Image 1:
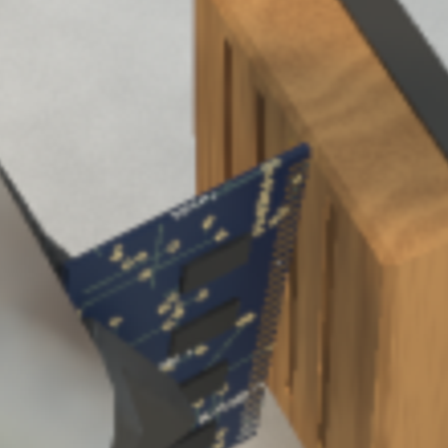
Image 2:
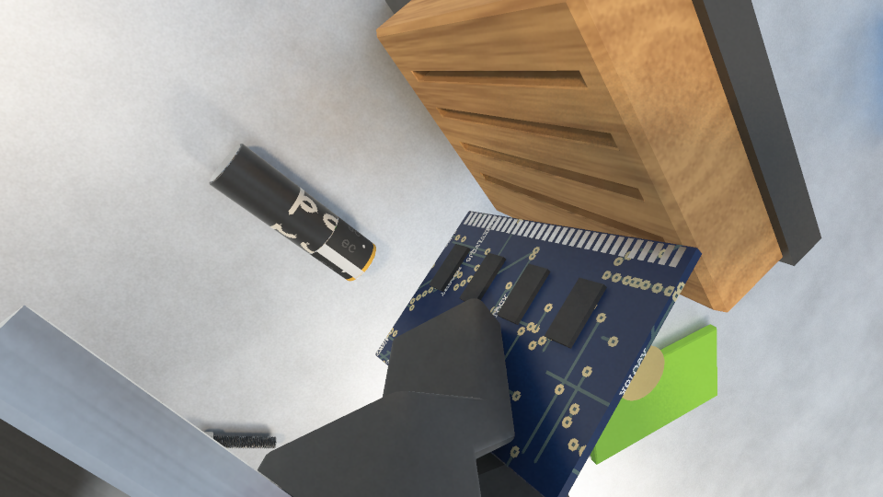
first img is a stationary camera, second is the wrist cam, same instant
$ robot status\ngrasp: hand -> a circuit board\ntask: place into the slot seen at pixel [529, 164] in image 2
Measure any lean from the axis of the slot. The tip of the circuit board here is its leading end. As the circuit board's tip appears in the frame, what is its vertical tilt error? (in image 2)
Tip tilted up

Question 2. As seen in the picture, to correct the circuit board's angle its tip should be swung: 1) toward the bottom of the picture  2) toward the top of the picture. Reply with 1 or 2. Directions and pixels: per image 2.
1

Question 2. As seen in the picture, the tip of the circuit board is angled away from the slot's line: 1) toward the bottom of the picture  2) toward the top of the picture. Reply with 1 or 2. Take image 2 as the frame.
2

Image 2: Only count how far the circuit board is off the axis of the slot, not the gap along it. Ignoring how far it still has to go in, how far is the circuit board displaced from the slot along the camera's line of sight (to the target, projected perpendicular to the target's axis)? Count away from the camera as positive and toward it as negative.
-4.8 mm

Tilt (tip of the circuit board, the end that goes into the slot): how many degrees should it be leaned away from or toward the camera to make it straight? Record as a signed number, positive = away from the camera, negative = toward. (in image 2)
-2°

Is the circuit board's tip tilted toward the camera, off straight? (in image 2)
No.

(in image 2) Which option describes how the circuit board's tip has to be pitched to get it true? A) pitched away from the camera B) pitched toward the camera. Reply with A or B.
B

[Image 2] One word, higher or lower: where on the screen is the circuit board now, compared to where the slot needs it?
lower
